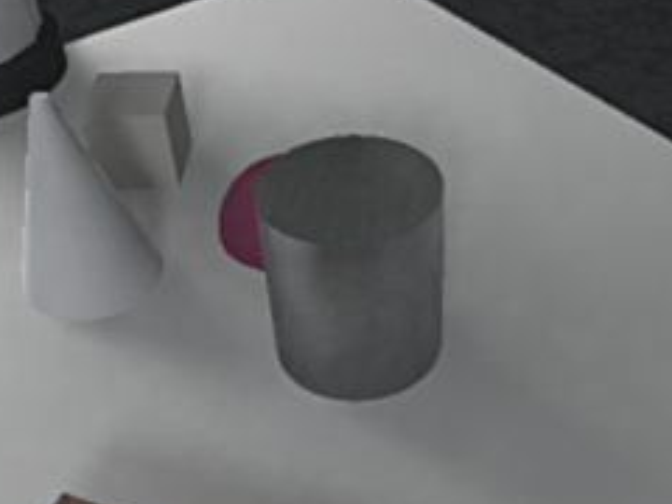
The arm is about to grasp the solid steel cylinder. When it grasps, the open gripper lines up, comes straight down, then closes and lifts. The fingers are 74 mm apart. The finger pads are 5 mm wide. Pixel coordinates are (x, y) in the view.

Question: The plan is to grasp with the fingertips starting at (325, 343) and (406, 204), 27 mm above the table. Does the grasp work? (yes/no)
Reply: yes
